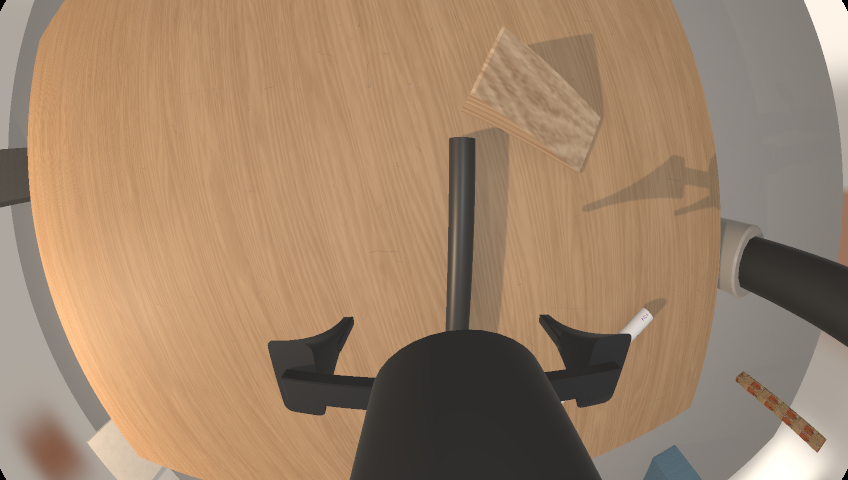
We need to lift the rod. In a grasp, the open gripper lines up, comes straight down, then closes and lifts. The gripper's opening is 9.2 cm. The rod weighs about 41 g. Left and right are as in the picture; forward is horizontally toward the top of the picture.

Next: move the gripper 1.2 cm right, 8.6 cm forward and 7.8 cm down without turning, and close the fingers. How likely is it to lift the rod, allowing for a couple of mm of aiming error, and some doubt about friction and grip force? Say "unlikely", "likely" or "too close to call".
likely

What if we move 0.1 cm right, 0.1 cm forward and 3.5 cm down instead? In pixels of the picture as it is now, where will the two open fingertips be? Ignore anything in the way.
(368, 293) and (520, 291)

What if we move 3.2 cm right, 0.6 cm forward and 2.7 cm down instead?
(420, 290) and (572, 286)

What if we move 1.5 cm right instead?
(383, 322) and (564, 316)

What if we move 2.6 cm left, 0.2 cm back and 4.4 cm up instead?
(268, 368) and (511, 377)
